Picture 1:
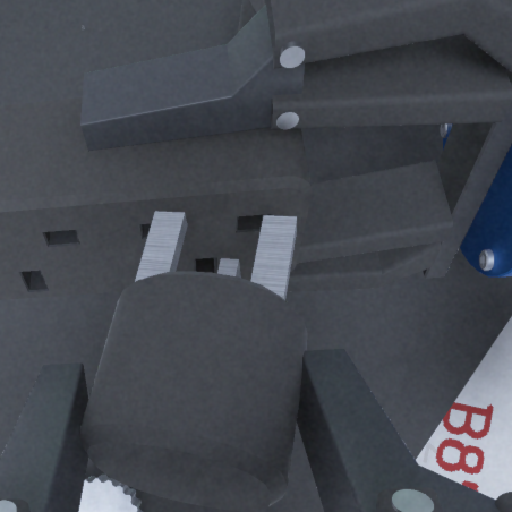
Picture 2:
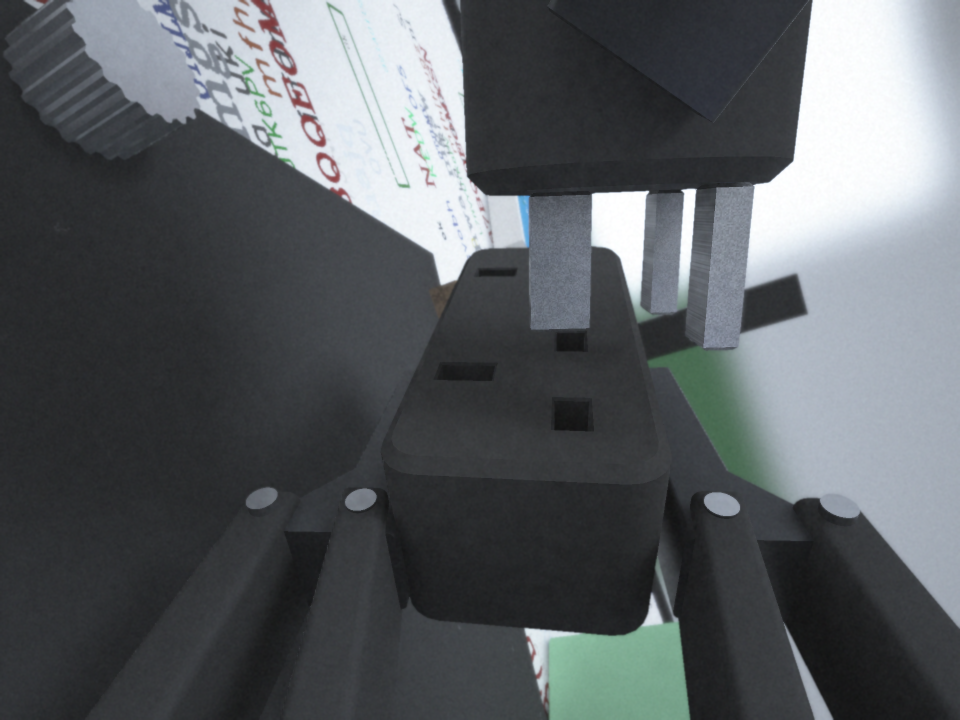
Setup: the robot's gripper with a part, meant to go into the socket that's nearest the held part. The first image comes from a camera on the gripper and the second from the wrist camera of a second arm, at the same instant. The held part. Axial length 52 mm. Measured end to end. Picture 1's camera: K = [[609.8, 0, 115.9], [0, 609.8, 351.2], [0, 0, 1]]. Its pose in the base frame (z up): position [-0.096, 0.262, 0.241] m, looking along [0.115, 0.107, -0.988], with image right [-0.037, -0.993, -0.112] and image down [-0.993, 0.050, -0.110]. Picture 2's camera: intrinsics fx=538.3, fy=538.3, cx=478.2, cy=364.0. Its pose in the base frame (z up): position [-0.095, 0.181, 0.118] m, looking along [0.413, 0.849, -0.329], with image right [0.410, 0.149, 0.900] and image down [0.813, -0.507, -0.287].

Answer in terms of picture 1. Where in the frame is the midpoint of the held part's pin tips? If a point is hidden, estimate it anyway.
[228, 247]
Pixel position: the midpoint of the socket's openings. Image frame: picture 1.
[205, 252]
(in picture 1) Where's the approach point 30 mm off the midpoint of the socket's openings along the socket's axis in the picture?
[214, 361]
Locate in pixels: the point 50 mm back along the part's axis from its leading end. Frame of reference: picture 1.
[180, 470]
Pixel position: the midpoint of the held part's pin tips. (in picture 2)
[612, 327]
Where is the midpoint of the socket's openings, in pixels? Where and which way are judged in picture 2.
[511, 371]
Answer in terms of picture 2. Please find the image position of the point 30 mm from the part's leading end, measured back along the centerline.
[620, 94]
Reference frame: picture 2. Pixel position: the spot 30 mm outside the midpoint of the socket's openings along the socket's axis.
[504, 180]
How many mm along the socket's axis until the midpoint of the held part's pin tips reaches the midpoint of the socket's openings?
10 mm
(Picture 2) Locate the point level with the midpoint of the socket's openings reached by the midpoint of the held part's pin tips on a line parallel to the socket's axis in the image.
[607, 388]
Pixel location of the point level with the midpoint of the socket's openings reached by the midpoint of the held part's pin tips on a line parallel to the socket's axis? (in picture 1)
[225, 210]
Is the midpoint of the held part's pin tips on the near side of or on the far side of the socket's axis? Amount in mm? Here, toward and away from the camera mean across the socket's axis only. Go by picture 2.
near side, 4 mm
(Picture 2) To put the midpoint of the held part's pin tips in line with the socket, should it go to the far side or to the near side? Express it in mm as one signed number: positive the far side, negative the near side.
+4
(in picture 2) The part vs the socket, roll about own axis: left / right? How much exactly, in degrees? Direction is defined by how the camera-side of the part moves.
right, 7°
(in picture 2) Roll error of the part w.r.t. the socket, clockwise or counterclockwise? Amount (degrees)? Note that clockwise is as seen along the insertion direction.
counterclockwise, 7°
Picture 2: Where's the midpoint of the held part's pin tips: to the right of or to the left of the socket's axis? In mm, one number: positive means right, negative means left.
+15
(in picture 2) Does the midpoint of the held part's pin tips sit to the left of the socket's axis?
no
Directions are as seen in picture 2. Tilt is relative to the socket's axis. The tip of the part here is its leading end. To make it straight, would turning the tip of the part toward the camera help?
No
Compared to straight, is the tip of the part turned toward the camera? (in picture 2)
Yes
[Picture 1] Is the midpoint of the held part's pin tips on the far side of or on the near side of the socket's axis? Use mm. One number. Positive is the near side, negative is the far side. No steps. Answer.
+15
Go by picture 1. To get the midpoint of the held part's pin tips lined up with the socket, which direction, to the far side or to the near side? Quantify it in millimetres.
far side, 15 mm
